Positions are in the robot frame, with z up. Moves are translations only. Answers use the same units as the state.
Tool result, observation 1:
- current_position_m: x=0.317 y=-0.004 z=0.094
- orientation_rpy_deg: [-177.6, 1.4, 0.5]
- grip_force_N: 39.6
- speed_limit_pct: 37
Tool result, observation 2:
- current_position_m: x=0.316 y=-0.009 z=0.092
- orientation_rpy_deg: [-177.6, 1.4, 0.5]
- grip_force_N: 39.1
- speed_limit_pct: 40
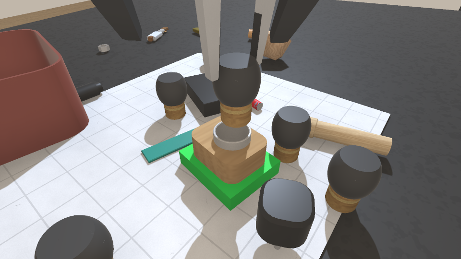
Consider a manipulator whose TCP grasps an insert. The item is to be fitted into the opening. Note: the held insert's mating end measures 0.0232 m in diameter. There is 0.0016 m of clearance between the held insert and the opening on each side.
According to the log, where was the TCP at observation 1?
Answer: x=0.317 y=-0.004 z=0.094
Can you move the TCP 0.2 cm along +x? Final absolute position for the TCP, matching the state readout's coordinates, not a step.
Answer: x=0.318 y=-0.009 z=0.092
